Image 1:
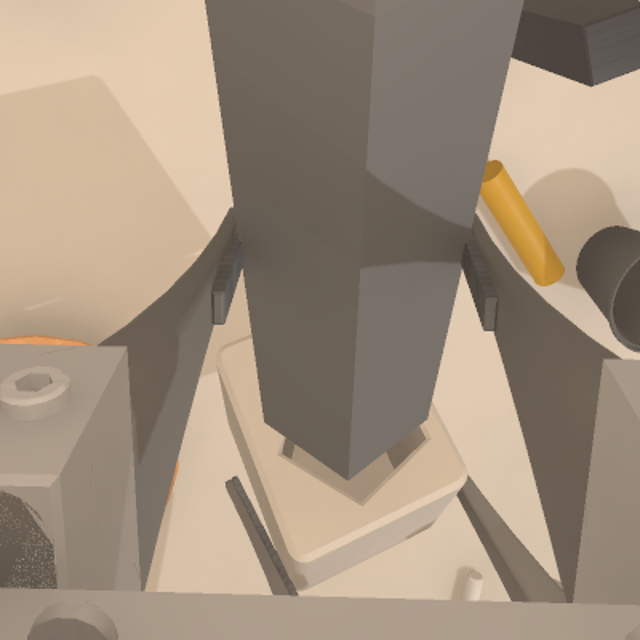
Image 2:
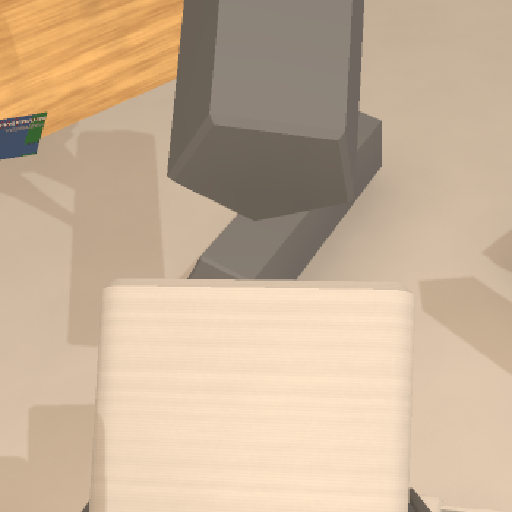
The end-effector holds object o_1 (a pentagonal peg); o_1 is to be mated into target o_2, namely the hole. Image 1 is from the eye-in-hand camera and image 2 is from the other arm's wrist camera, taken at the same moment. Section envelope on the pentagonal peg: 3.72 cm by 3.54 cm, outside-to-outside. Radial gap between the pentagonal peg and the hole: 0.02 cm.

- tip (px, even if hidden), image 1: (345, 397)
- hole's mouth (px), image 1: (351, 421)
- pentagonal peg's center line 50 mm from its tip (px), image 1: (349, 282)
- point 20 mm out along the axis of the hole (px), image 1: (357, 396)
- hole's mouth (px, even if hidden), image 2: (281, 315)
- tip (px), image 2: (265, 177)
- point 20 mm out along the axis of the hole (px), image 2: (285, 210)
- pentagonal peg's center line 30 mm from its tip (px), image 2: (275, 35)
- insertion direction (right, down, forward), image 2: [-0.05, 1.00, -0.06]
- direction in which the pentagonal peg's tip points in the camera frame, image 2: [-0.07, 0.98, -0.18]
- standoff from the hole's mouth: 26.1 mm
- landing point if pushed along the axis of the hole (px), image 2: (259, 314)
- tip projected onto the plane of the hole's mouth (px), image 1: (339, 430)
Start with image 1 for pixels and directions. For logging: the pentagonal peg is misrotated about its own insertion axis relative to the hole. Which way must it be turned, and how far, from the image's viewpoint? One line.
counterclockwise 5 degrees
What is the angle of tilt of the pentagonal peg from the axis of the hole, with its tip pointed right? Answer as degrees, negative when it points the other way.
+4
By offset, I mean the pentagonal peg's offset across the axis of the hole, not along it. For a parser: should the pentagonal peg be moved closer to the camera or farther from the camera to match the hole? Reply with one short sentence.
It should be moved farther from the camera.
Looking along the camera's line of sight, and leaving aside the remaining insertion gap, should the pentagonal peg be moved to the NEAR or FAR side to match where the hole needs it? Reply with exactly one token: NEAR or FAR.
FAR
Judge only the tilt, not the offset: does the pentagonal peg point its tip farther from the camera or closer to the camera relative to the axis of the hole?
closer
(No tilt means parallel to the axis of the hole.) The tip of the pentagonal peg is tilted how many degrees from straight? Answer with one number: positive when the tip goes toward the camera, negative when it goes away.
+6°
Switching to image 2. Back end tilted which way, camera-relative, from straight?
Away from the camera.
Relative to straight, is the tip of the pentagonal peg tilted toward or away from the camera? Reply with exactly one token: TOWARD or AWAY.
TOWARD
